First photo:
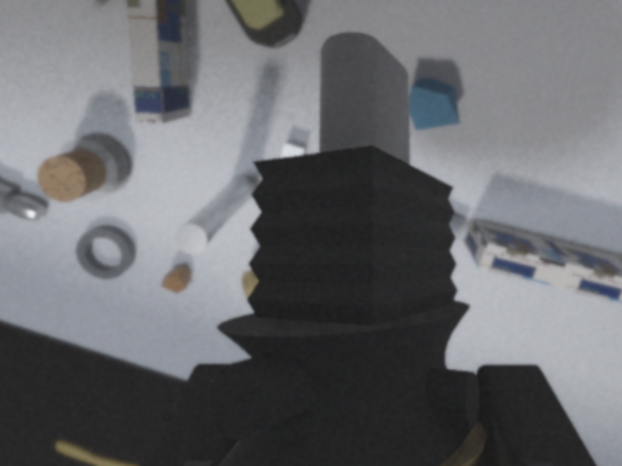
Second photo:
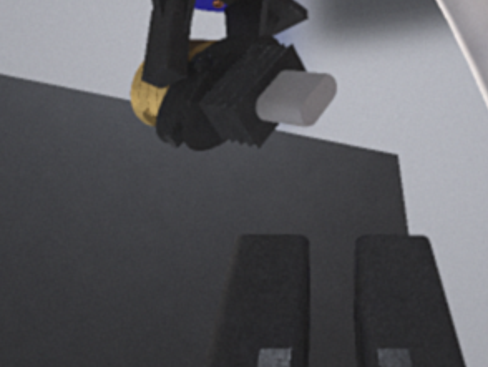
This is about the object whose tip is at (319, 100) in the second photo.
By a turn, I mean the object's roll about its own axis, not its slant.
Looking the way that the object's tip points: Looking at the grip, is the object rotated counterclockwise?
yes
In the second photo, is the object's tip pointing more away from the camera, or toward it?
toward
